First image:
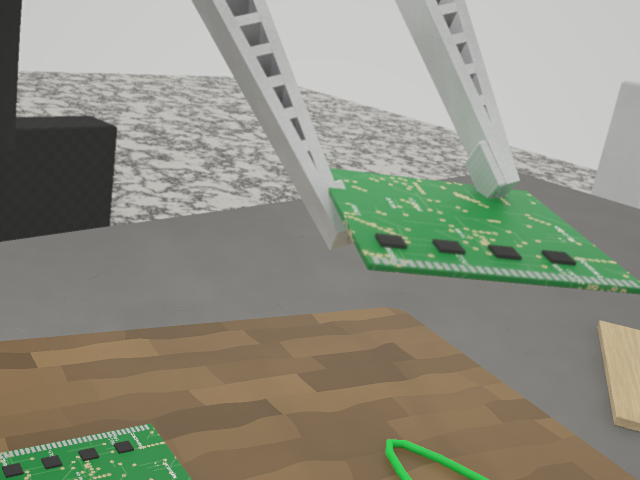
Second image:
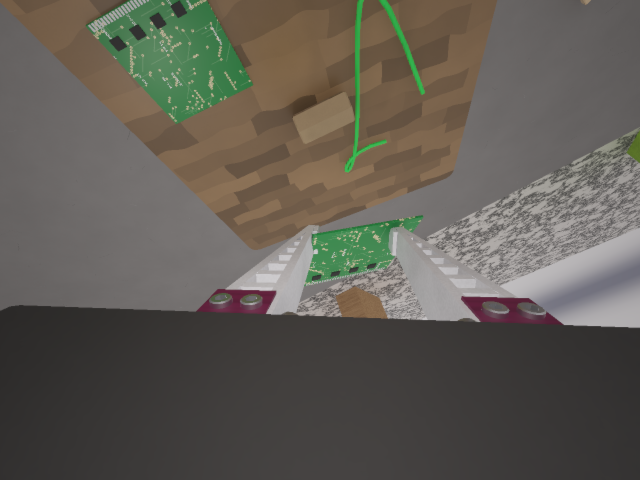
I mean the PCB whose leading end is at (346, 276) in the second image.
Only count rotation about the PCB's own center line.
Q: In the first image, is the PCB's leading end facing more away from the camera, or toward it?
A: Toward

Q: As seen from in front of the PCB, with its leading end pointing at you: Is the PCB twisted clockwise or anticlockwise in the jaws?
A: Clockwise

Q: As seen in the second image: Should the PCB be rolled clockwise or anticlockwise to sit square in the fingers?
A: Clockwise

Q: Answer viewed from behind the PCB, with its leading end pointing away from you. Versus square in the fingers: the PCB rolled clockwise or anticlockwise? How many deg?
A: 19° anticlockwise
